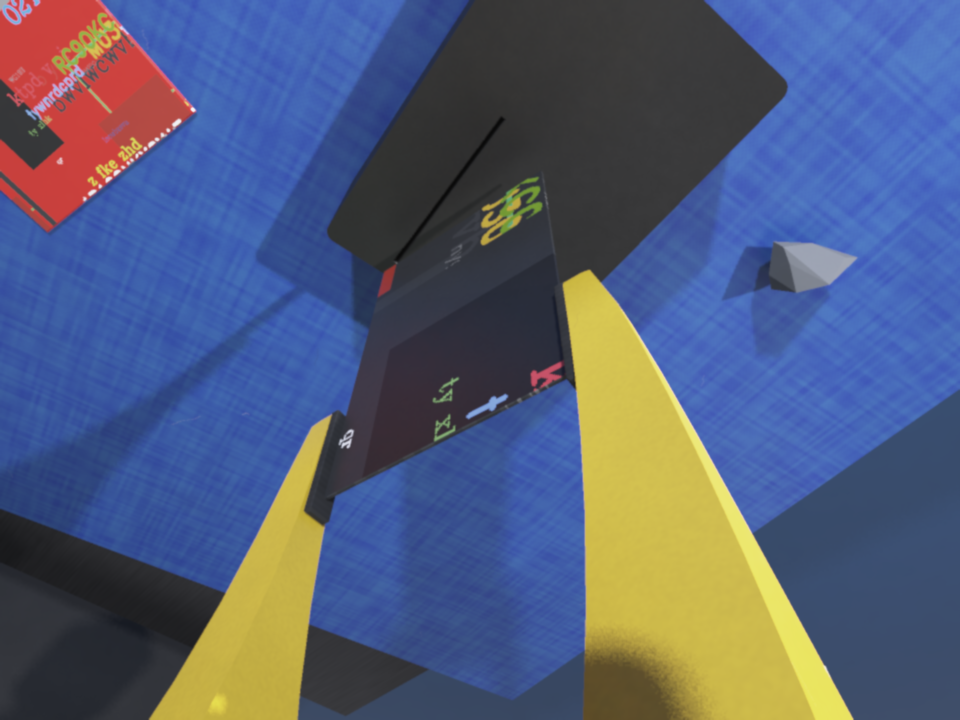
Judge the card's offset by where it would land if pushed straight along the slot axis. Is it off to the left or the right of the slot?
right

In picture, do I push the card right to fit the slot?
No

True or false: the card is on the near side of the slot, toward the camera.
False

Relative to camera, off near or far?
Far

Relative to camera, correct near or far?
Near

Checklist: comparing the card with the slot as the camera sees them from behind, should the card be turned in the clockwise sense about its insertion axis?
No

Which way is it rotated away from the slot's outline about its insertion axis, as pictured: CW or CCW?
CW
